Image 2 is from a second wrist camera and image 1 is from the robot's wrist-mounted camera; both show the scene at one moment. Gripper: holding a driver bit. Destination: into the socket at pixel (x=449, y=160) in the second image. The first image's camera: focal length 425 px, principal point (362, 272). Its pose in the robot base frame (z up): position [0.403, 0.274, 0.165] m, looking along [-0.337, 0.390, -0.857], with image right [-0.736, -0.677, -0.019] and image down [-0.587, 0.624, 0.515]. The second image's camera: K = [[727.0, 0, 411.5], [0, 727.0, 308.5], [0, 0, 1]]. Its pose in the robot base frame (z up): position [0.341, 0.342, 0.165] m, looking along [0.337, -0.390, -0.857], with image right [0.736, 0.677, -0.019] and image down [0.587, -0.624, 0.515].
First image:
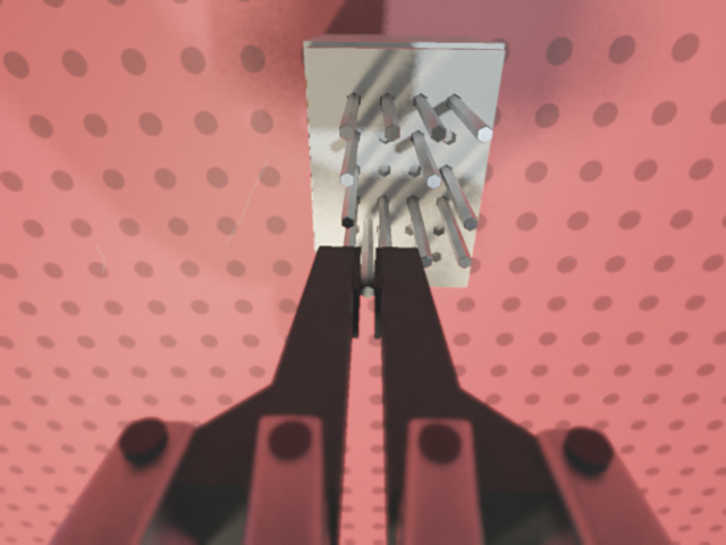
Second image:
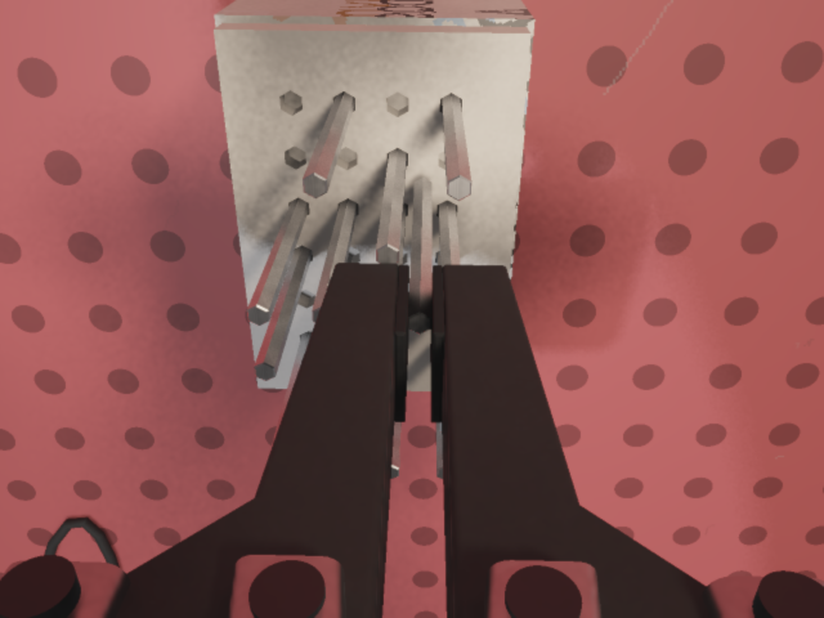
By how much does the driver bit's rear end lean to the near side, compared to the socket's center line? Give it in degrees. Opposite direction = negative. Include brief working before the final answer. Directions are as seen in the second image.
Tip at (423, 186)
30 mm back along its center line: (420, 287)
If it were straight, that would be at (421, 276)
The difference has a component of 11.0 px to the far side
At about 7.11 px/mm, that's 11.0 / 7.11 = 1.5 mm
Its rear end leans asin(1.5 / 30) = 3° that way, so its tip points to the near side
=> -3
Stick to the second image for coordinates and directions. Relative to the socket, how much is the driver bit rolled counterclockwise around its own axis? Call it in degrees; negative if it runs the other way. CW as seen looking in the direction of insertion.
0
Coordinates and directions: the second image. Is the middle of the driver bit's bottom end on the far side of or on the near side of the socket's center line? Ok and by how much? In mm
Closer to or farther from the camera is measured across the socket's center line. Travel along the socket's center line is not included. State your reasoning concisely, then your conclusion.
The second image: tip at (423, 186), socket at (449, 160)
The first image: tip at (368, 223), socket at (353, 229)
Let g be the gap along the axis, d the offset away from the second image's camera, and s the offset to the right in the second image
s ≈ -4.2 mm
In the second image it looks 3.7 mm out along the axis: 0.33 g + 0.94 d + 0.05 s = 3.7
In the first image it looks -2.0 mm out along the axis: 0.43 g - 0.9 d + 0.12 s = -2.0
Solving: g = 3.0 mm, d = 3.1 mm
=> far side, 3.1 mm
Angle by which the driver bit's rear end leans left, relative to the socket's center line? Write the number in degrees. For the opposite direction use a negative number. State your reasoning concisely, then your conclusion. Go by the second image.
Tip at (423, 186)
30 mm back along its center line: (420, 287)
If it were straight, that would be at (421, 276)
The difference has a component of 1.5 px left
At about 8.11 px/mm, that's 1.5 / 8.11 = 0.2 mm
Its rear end leans asin(0.2 / 30) = 0° that way
=> 0
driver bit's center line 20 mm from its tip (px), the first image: (367, 254)
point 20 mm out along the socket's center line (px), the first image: (350, 263)
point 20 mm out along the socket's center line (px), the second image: (452, 210)
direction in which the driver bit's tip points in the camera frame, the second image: [0.02, -0.56, 0.83]
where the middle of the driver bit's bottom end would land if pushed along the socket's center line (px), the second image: (423, 179)
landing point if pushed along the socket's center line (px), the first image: (368, 218)
